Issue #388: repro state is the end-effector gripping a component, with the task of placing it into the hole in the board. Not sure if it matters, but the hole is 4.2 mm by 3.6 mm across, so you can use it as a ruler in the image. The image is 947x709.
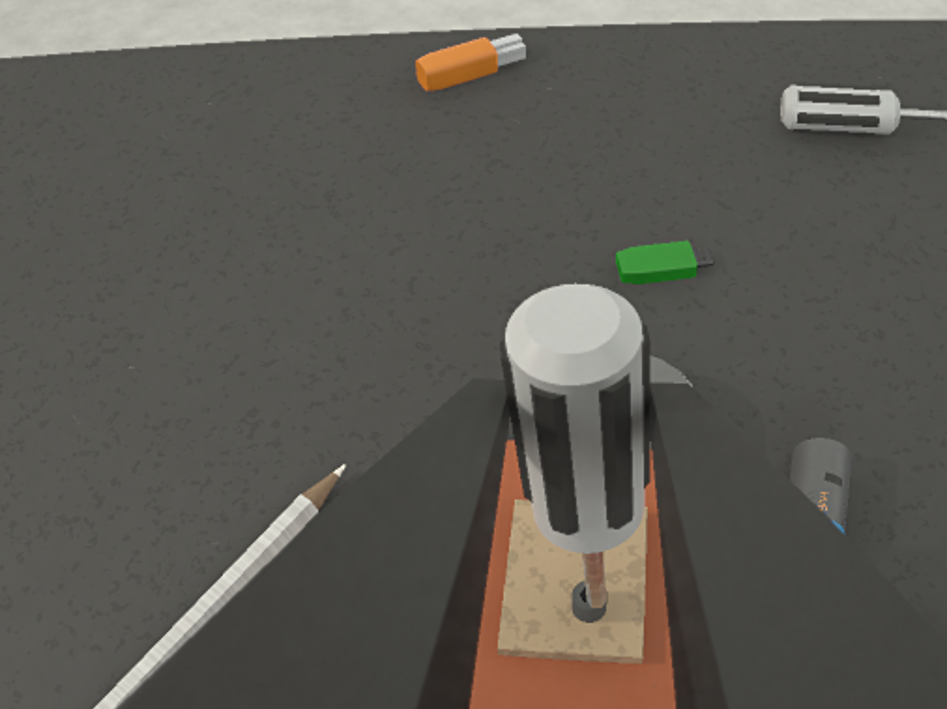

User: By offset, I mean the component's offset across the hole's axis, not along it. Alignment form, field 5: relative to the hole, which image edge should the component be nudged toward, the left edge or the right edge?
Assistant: Left edge
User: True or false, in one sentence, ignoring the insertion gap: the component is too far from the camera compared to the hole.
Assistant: False, it is not too far from the camera.
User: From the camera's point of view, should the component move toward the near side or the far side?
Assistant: Toward the far side.
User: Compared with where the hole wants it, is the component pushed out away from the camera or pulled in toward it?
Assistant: Pulled in
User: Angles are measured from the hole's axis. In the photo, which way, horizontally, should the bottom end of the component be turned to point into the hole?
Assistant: Left
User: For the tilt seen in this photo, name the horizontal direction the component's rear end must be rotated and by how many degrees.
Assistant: Right, 3.7°
